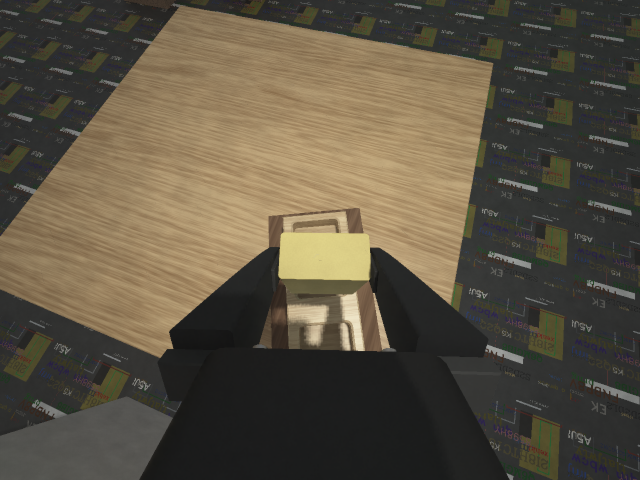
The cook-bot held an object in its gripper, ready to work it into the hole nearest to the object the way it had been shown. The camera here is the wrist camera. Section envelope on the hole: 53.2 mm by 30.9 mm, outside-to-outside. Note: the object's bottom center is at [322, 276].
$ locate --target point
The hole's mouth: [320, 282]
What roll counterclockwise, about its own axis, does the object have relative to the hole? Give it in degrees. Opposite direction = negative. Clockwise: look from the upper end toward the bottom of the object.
-6
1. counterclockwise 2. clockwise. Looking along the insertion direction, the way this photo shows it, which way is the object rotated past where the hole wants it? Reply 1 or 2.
2
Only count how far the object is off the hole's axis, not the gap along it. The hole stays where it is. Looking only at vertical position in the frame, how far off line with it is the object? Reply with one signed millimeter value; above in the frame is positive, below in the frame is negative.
-12.3 mm
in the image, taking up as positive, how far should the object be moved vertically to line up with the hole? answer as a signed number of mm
+12.3 mm
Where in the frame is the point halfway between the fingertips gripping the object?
[324, 256]
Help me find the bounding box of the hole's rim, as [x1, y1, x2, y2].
[295, 266, 347, 298]
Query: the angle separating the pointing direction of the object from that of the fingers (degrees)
39°
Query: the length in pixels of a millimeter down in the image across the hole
0.9
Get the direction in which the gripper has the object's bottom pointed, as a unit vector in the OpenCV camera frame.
[0.02, 0.31, 0.95]
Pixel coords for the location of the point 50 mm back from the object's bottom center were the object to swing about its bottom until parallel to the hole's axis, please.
[321, 258]
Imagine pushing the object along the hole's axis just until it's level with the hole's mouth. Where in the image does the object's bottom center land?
[322, 293]
